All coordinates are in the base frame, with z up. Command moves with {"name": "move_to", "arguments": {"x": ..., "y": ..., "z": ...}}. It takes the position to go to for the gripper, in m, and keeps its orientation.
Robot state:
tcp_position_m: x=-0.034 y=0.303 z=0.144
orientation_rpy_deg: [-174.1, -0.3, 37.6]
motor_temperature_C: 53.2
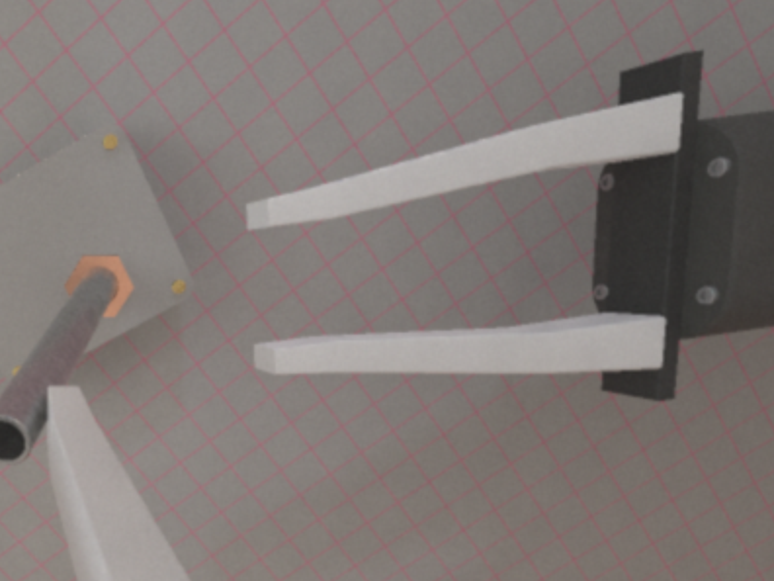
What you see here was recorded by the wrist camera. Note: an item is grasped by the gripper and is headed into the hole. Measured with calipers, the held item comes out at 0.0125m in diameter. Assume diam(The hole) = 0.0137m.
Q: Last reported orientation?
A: [-174.1, -0.3, 37.6]
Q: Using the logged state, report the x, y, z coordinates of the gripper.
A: x=-0.034 y=0.303 z=0.144
